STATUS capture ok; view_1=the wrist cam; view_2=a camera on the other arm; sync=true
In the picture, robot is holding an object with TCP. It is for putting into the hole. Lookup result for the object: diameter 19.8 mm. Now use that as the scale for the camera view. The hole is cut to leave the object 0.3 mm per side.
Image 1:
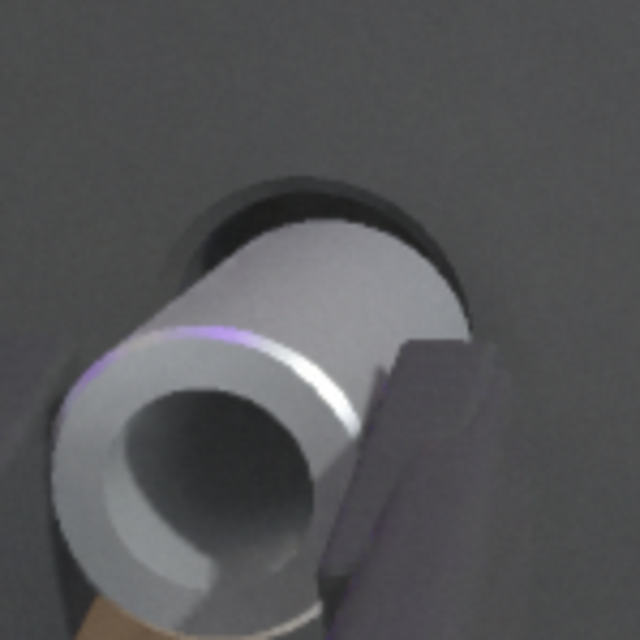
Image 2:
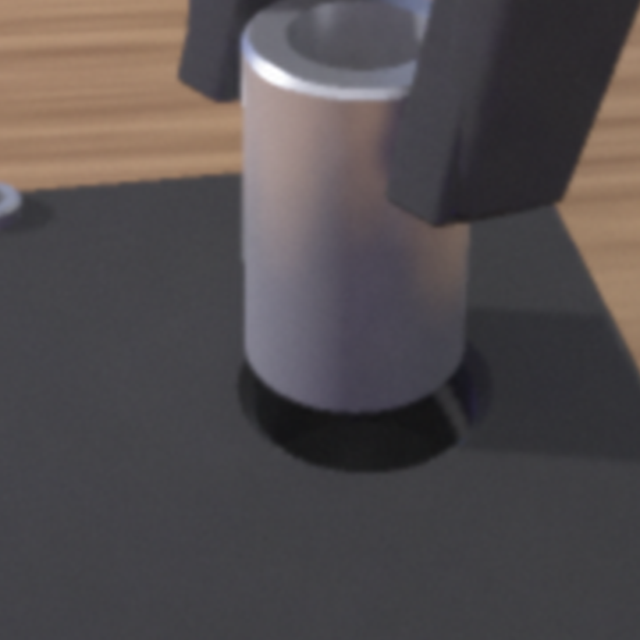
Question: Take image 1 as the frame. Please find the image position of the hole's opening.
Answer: [311, 335]
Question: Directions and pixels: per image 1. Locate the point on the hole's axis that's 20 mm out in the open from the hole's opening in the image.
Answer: [235, 411]
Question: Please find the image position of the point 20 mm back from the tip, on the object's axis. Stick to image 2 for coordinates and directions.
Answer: [358, 147]
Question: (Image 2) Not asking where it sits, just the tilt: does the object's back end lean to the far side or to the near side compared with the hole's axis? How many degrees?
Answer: 0°
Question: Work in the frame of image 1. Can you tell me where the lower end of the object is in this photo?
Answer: [333, 358]
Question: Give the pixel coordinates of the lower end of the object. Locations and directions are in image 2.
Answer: [354, 338]
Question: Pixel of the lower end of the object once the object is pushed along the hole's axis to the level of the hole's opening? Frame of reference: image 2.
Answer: [354, 367]
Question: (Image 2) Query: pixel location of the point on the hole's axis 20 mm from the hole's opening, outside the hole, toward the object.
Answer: [369, 194]
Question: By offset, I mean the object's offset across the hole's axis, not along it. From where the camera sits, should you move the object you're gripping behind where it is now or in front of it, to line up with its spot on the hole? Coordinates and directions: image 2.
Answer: In front
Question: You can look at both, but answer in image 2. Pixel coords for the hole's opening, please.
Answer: [365, 383]
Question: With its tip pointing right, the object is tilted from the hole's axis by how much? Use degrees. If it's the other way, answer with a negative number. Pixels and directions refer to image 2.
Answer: 0
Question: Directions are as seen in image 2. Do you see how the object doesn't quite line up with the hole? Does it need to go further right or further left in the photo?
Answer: It needs to go further right.
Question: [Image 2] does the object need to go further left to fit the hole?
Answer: no
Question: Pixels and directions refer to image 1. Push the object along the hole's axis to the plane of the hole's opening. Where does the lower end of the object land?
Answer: [343, 347]
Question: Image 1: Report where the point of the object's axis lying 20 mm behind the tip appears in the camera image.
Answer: [257, 438]
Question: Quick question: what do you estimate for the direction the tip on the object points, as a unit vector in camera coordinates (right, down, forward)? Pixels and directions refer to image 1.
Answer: [0.03, -0.25, 0.97]
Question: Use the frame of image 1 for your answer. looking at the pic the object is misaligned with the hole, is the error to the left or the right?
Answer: to the right
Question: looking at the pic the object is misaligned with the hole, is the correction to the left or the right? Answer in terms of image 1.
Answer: to the left
